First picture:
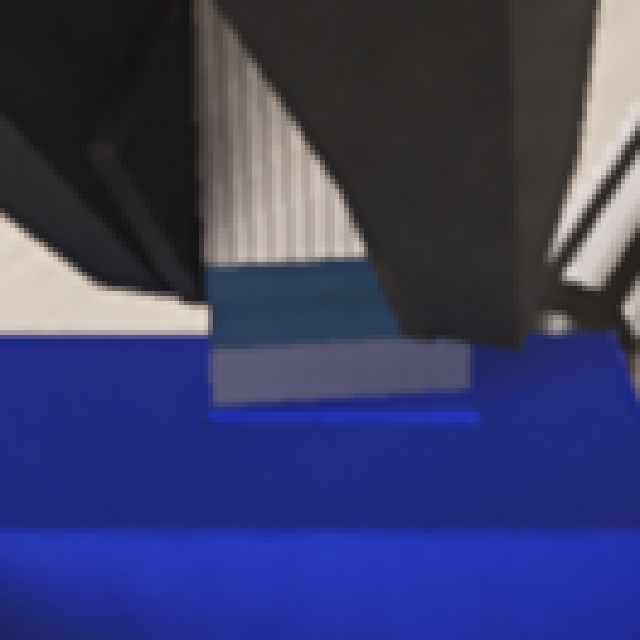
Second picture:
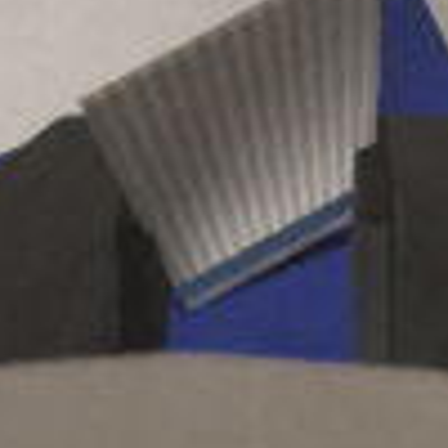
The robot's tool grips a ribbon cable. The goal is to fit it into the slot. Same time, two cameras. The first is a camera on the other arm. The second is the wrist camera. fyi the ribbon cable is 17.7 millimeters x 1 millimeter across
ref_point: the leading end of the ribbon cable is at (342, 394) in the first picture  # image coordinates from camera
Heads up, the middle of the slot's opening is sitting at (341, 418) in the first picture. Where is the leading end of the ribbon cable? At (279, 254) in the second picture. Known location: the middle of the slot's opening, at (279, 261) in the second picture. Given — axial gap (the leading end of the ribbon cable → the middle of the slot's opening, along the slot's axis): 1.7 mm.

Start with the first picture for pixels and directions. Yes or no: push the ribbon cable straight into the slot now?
No. Twist the ribbon cable 5° clockwise, as seen from its back end. Then push it straight in.

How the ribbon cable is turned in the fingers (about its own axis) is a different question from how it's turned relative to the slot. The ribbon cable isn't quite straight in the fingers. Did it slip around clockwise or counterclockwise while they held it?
It slipped around counterclockwise, 29 degrees.
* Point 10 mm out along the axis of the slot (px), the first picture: (341, 280)
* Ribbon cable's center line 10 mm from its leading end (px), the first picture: (337, 255)
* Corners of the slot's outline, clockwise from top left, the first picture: (209, 414), (472, 414), (474, 423), (208, 423)
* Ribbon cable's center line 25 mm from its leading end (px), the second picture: (264, 181)
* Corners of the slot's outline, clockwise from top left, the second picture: (176, 296), (374, 211), (381, 226), (183, 312)
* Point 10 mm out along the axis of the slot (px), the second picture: (277, 232)
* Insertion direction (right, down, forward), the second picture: [0.02, 0.37, 0.93]
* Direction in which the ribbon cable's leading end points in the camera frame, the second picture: [0.05, 0.34, 0.94]
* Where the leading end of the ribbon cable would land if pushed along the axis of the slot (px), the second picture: (279, 259)
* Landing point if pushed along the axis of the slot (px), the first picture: (342, 417)
